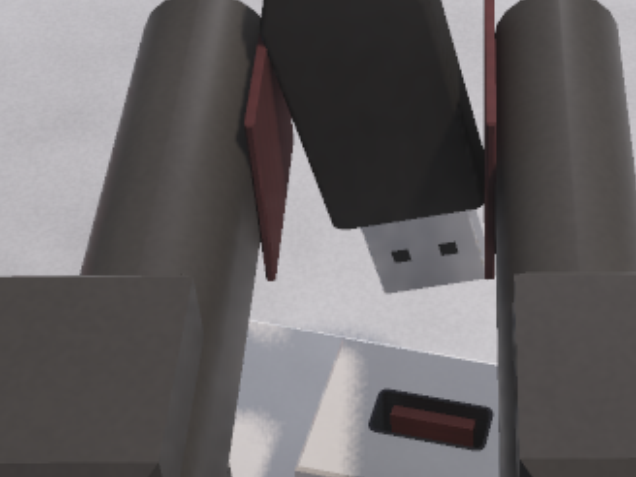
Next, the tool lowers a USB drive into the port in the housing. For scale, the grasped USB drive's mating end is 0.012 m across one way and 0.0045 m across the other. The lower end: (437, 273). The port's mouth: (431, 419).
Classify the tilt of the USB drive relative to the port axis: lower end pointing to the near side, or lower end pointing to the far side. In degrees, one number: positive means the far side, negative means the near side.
-3

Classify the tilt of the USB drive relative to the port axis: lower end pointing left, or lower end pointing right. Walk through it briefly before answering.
Lower end at (437, 273)
30 mm back along its center line: (369, 68)
If it were straight, that would be at (434, 71)
The difference has a component of 65.1 px left
At about 9.98 px/mm, that's 65.1 / 9.98 = 6.5 mm
Its back end leans asin(6.5 / 30) = 13° that way, so its lower end points right
Answer: Right

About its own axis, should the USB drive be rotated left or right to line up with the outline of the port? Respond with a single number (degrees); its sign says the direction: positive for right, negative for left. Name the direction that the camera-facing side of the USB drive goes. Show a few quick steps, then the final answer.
Across its lower end, its midline runs from (385, 281) to (489, 265)
Matched to the port, that would run from (387, 272) to (487, 273)
So it's rolled about 13° right
Answer: -13

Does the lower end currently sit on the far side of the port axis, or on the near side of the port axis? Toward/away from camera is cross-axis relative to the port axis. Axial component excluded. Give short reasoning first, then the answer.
Lower end at (437, 273), port at (431, 419)
Gap along the axis ≈ 12.8 mm
Pushed straight in, it lands at (438, 346)
Its miss has a component of 73.2 px to the far side
Scale that way ≈ 7.08 px/mm
Offset = 73.2 / 7.08 = 10.3 mm
Answer: Far side

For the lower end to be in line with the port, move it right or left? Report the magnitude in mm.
0.9 mm left
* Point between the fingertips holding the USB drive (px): (384, 65)
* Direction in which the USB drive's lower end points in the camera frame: [0.20, 0.79, 0.58]
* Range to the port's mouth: 17.0 cm
